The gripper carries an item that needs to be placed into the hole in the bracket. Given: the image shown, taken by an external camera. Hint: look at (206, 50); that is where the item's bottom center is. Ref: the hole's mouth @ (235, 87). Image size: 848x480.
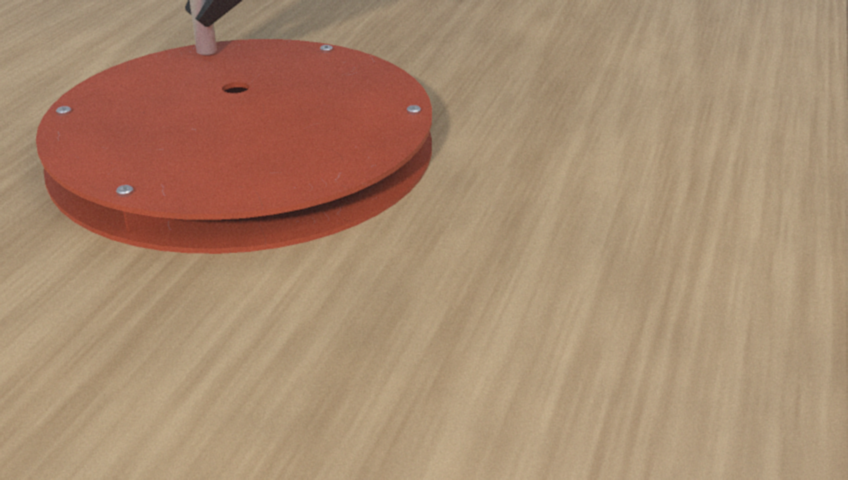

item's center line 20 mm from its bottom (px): (201, 8)
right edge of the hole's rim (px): (249, 86)
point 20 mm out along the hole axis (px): (230, 43)
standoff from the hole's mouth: 1.9 mm
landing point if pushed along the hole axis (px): (207, 54)
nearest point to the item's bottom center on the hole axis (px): (235, 83)
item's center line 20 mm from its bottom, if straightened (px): (201, 8)
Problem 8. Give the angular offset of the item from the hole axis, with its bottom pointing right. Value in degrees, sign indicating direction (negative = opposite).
0.0
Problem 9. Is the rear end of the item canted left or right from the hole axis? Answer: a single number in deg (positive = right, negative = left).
0.0
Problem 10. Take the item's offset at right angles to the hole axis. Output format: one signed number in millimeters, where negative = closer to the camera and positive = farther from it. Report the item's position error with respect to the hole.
39.3
